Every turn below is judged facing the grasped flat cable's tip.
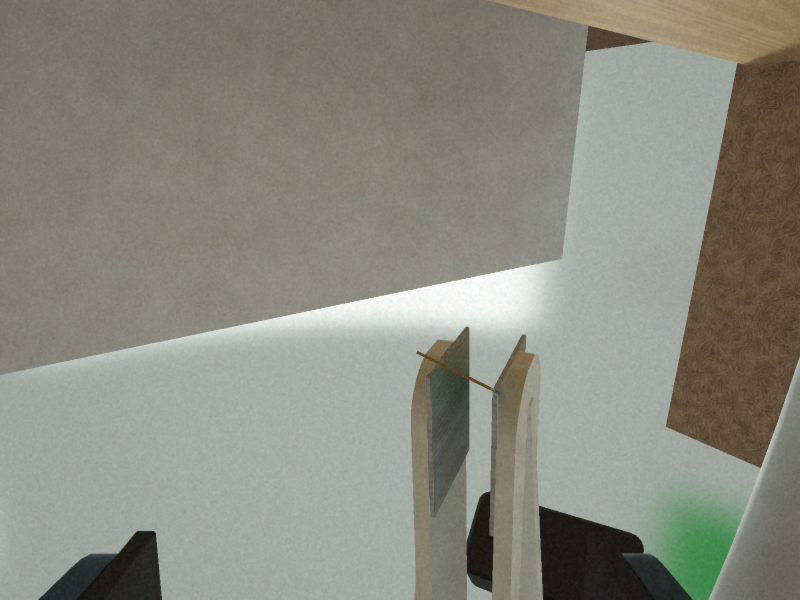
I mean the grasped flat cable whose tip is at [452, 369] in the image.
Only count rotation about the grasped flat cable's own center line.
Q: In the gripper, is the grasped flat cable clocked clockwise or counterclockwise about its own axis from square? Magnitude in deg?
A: 16° clockwise

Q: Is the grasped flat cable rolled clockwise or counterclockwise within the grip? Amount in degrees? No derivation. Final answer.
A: 16° clockwise
